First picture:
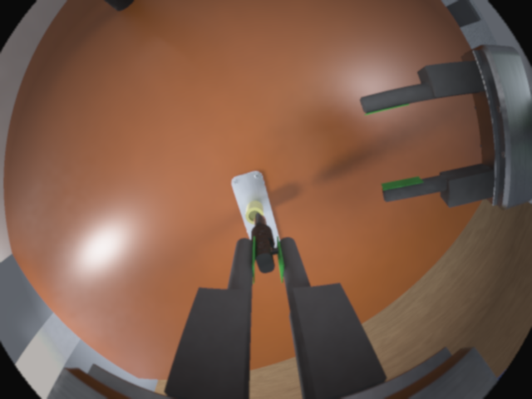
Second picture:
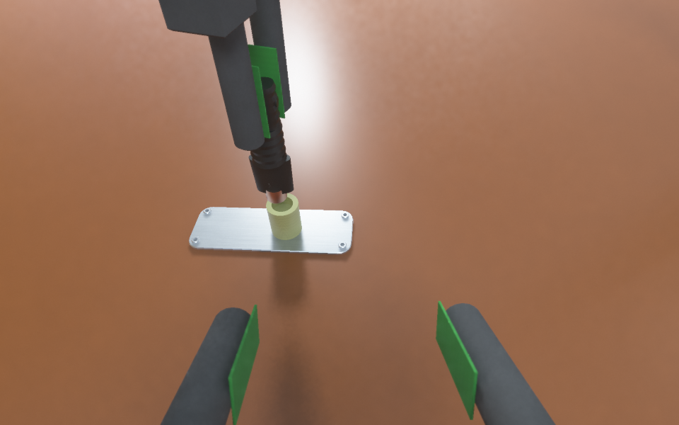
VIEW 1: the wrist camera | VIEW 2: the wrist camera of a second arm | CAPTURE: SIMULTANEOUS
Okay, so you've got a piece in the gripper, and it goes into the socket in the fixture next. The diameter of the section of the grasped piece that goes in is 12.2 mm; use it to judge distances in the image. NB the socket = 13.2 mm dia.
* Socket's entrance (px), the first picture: [254, 216]
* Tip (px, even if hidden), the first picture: [260, 219]
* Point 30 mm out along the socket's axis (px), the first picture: [254, 229]
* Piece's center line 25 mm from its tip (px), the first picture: [261, 230]
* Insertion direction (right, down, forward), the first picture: [-0.02, -0.30, 0.95]
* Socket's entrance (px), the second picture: [282, 204]
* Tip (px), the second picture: [277, 196]
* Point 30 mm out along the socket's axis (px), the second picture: [275, 166]
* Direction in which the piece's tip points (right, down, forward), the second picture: [0.02, 0.66, 0.75]
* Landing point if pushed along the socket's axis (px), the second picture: [279, 210]
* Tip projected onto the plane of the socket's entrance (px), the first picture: [259, 215]
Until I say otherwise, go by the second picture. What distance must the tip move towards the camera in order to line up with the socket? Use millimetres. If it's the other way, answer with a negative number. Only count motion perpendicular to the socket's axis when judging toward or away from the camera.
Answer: -5.3
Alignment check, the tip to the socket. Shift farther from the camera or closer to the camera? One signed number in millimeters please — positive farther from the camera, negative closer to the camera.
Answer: +5.3
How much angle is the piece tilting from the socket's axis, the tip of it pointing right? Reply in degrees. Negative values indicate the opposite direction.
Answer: 0
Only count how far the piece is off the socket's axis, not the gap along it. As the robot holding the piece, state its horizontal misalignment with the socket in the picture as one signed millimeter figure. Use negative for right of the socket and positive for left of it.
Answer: +2.2 mm
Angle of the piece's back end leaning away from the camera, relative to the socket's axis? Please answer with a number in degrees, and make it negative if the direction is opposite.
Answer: -3
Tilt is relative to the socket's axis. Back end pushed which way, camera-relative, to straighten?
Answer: Away from the camera.
